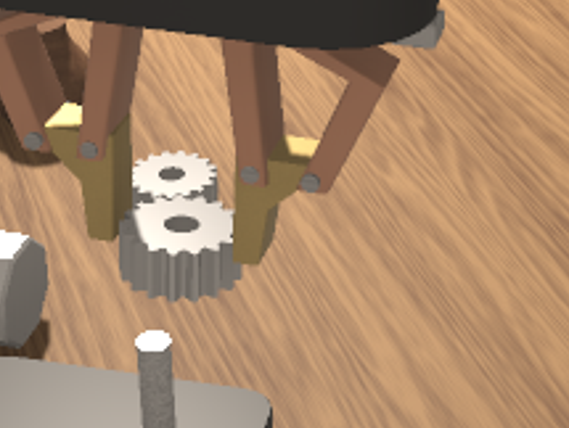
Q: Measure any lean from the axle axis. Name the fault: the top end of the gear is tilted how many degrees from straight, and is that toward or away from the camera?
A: 4 degrees away from the camera

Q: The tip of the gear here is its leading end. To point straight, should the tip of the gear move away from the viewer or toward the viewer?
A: away

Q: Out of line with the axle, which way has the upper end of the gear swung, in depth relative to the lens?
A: Away from the lens

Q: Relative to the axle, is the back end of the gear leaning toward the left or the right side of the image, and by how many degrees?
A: Toward the right side, 3 degrees

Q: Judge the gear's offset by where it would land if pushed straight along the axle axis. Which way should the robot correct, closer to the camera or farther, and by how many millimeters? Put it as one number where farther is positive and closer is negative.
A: +2.7 mm

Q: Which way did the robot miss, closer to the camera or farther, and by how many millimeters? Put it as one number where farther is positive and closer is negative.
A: -2.7 mm

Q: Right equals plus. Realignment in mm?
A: -8.4 mm

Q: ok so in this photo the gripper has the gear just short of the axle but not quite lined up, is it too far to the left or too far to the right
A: too far to the right
